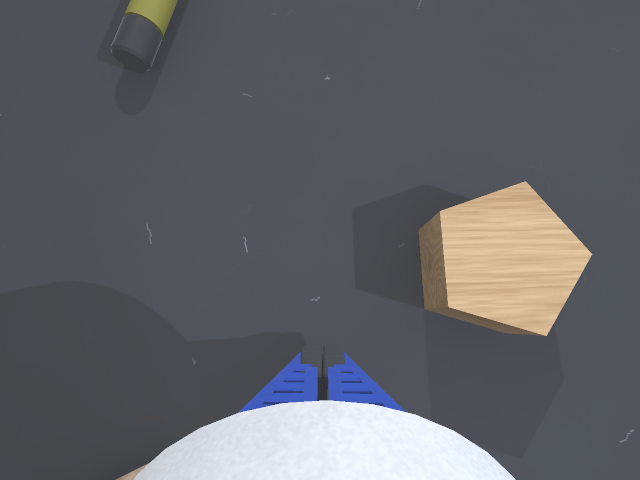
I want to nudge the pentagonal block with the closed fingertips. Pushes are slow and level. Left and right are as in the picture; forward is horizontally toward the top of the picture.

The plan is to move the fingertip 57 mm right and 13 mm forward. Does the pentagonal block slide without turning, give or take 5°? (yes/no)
no

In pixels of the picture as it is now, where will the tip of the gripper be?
(502, 316)

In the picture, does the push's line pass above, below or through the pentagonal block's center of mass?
Below it
